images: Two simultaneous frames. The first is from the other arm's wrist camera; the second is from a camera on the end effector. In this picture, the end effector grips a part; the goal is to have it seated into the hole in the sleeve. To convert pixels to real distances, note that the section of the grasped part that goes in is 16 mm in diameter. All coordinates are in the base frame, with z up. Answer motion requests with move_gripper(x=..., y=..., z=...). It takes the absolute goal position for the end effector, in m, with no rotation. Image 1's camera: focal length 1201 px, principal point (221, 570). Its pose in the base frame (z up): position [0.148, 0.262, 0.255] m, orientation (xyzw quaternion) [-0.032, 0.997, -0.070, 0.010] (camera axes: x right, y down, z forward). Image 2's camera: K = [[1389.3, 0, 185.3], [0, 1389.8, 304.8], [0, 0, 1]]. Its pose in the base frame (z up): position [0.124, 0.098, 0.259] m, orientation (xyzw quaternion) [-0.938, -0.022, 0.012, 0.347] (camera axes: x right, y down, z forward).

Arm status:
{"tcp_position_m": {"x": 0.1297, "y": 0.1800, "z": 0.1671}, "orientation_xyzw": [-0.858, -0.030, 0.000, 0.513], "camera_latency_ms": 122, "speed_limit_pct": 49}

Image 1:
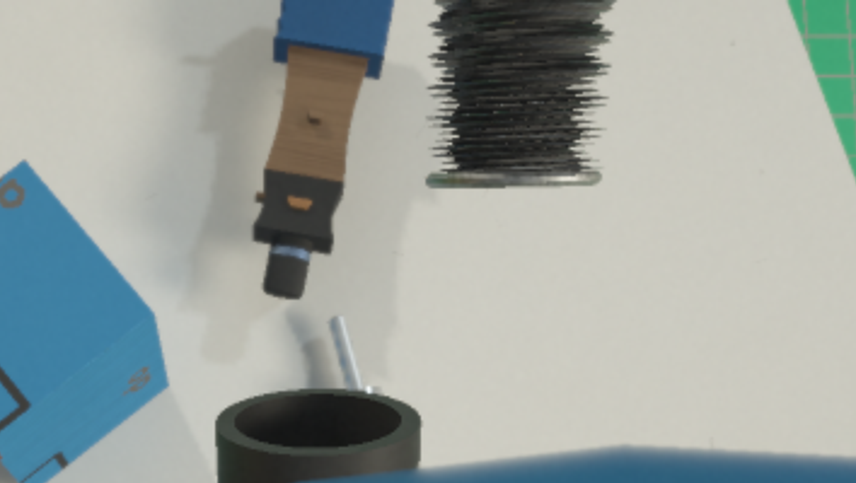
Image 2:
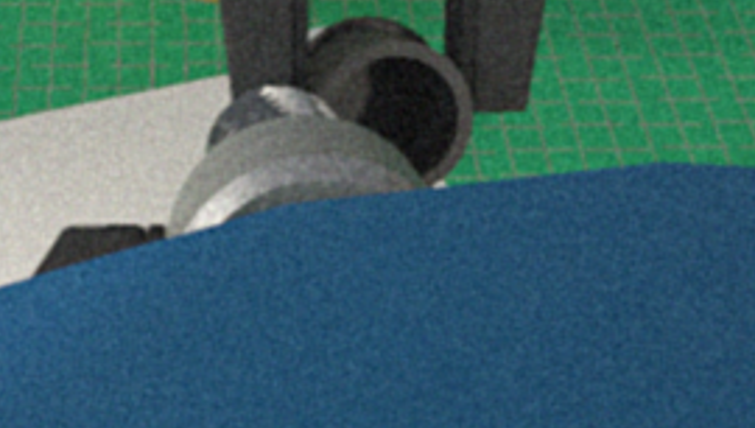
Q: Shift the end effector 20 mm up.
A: move_gripper(x=0.1297, y=0.1800, z=0.1871)
